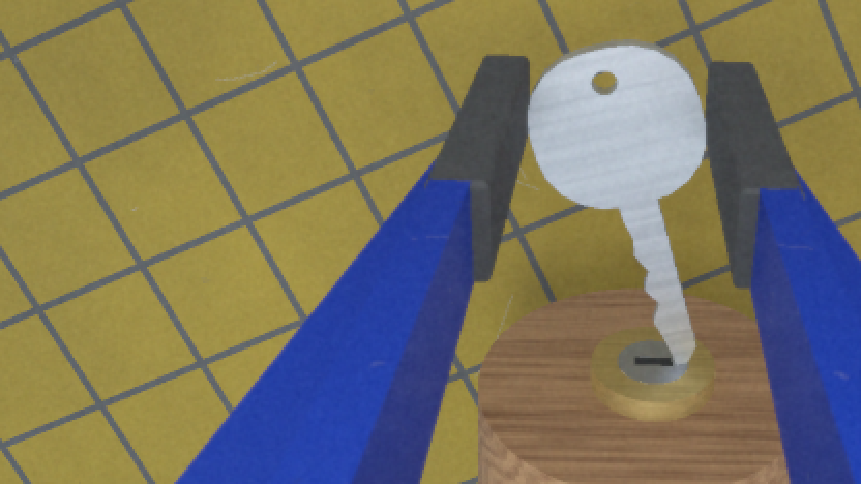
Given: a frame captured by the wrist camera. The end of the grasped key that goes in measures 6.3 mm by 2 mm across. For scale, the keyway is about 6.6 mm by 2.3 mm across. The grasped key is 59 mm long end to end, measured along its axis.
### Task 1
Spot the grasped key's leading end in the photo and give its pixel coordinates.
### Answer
x=681, y=359
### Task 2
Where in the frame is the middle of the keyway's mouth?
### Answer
x=653, y=361
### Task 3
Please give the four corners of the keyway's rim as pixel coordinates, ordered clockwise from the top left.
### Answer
x=633, y=357, x=671, y=358, x=672, y=366, x=634, y=365
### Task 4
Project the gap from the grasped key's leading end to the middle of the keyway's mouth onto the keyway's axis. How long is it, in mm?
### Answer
0.5 mm
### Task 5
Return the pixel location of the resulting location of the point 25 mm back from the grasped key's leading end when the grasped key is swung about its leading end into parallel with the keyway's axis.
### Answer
x=688, y=226
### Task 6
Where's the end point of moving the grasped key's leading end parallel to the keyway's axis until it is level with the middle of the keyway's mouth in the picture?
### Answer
x=681, y=362
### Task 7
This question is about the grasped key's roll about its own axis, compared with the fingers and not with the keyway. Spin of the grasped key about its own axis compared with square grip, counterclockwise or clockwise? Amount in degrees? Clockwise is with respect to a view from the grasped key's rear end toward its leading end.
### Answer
1° counterclockwise
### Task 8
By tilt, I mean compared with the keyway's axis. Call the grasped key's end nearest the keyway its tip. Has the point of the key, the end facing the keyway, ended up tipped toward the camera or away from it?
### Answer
Away from it
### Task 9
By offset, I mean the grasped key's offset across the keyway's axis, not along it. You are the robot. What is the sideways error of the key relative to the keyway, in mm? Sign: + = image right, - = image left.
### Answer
+4.9 mm
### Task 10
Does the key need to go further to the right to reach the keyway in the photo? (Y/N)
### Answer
N
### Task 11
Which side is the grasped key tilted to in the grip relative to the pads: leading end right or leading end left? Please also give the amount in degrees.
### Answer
16° right
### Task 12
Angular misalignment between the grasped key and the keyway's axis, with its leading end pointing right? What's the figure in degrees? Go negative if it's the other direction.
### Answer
15
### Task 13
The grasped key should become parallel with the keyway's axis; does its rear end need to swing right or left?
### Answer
right
